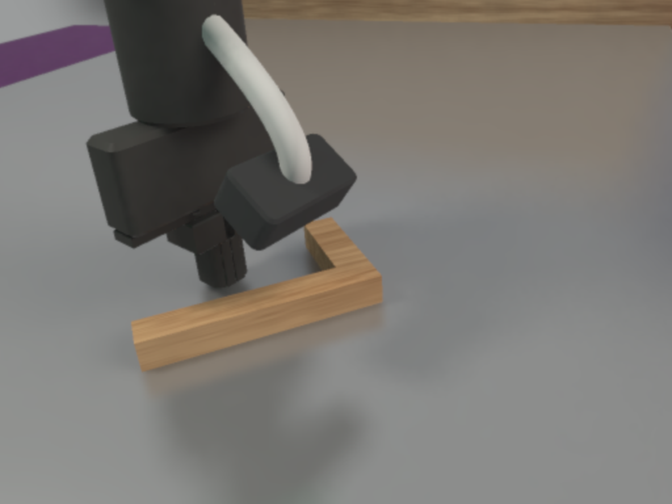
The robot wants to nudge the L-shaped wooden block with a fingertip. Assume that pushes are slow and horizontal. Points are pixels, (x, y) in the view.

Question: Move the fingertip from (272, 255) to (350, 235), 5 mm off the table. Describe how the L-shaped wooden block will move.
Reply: It slides, and turns clockwise by about 25° (seen from above).
